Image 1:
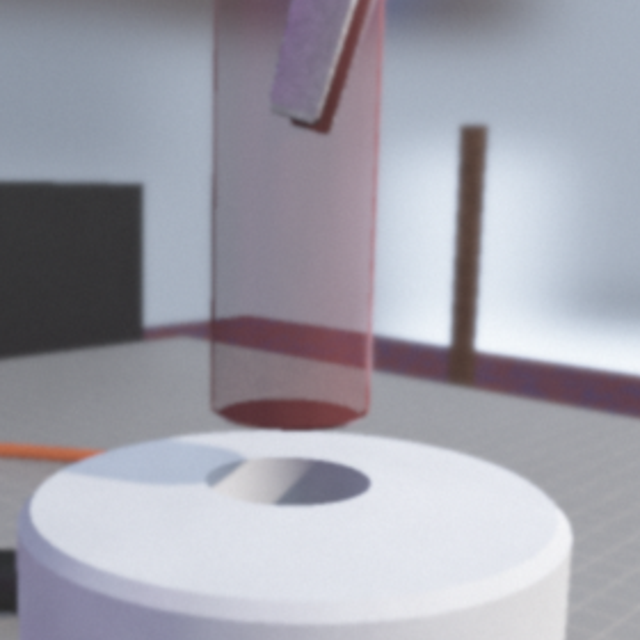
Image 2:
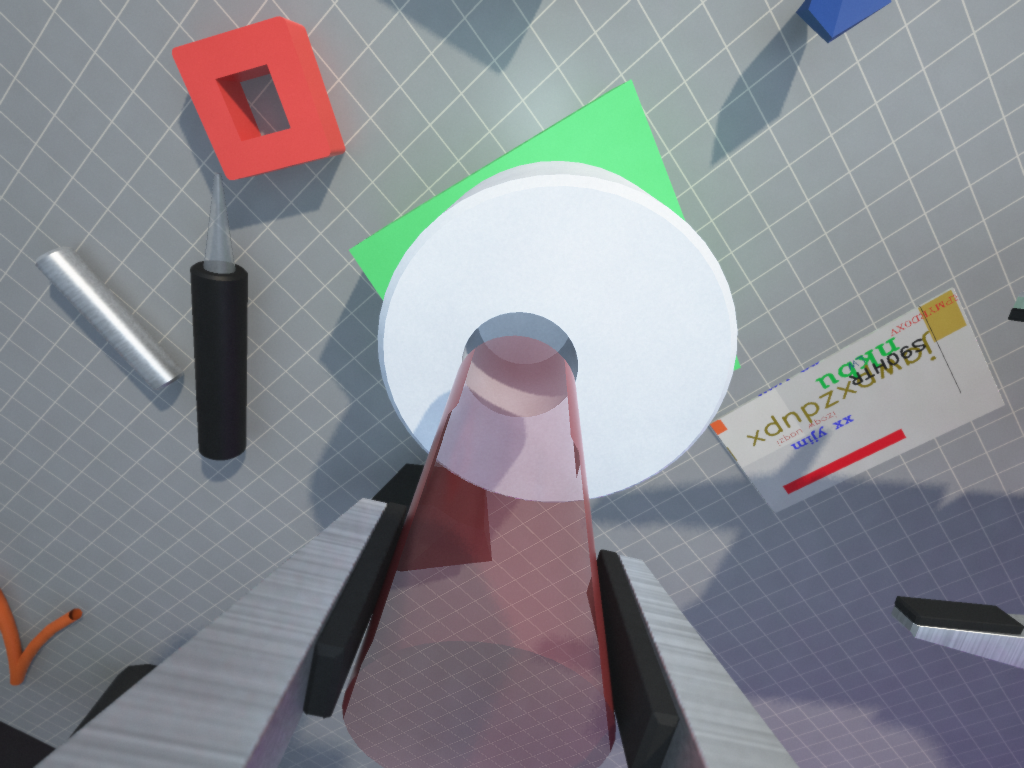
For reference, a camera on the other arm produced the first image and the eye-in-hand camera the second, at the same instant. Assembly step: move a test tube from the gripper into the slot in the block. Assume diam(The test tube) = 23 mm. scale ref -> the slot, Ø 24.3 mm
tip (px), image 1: x=289, y=414
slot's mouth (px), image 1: x=288, y=479
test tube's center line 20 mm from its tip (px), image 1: x=292, y=276
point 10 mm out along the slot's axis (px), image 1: x=289, y=412
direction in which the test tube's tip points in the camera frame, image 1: [-0.02, 0.99, 0.17]
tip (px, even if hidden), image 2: x=515, y=389
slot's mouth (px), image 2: x=519, y=367
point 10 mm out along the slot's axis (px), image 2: x=517, y=390
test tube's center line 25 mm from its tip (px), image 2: x=506, y=470
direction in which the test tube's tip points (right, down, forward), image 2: [0.06, -0.46, 0.88]
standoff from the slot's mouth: 9.7 mm
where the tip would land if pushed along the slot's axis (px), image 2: x=517, y=367
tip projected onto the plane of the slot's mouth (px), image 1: x=288, y=478

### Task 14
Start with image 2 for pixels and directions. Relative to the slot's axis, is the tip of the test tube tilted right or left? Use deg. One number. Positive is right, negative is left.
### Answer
0

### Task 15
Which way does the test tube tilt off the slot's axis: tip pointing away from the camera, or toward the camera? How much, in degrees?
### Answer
0°
